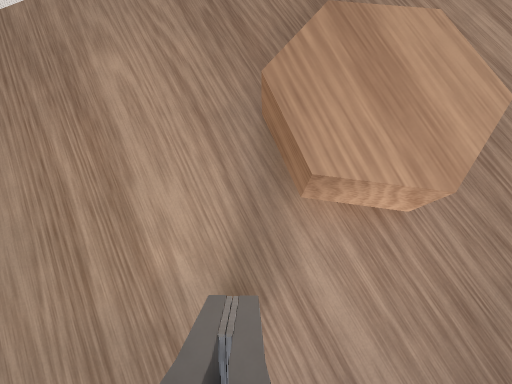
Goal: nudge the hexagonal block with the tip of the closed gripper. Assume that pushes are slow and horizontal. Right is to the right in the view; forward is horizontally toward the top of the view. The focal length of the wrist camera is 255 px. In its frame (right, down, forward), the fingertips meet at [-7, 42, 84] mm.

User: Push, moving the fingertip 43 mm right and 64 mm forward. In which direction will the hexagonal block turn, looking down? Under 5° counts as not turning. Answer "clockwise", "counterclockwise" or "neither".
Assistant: neither

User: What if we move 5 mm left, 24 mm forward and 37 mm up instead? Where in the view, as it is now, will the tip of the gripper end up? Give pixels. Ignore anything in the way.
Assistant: [195, 232]

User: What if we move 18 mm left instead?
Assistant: [180, 321]

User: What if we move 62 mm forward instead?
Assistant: [237, 149]

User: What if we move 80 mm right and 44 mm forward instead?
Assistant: [453, 191]

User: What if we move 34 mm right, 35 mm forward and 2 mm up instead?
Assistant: [332, 215]
